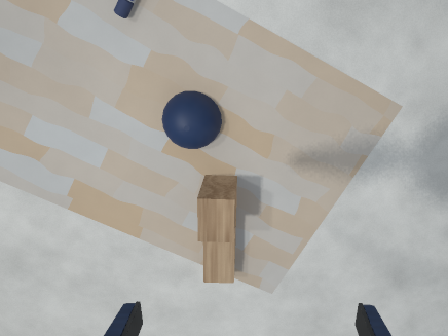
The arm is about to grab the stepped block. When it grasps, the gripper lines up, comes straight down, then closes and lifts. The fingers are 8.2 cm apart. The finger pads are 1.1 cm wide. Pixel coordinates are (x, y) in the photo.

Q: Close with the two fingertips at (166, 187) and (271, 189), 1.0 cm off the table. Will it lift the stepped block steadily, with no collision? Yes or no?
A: Yes
